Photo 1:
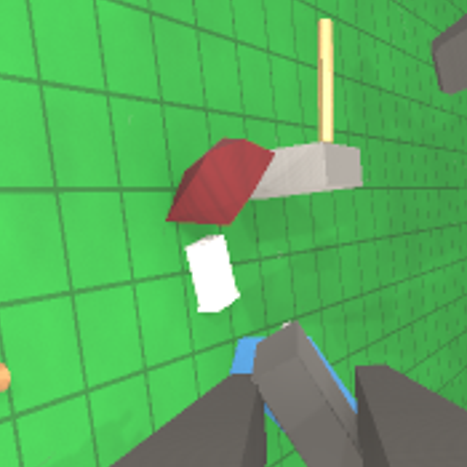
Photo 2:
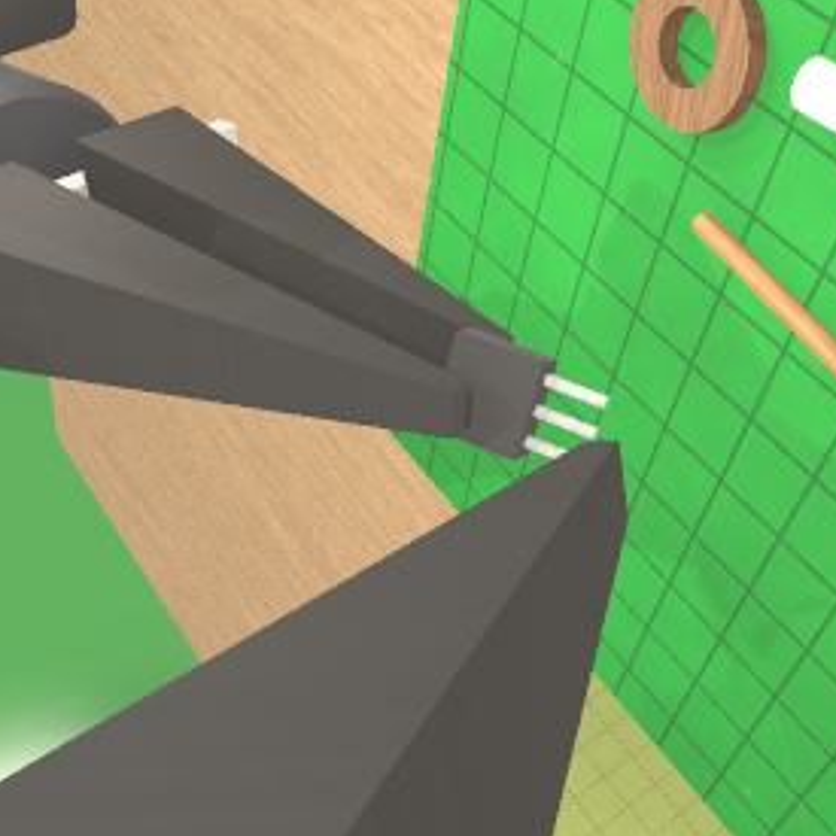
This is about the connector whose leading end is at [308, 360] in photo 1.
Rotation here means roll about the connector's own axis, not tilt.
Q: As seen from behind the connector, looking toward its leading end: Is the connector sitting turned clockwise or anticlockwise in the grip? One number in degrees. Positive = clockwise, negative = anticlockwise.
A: -27.5

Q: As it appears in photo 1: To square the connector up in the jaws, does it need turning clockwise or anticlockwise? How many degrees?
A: 27.5 degrees clockwise

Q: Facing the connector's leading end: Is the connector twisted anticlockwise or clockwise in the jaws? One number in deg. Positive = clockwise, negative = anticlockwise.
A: +27.5

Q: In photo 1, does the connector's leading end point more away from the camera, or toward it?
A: away

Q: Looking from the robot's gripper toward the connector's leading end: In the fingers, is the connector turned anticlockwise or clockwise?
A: anticlockwise
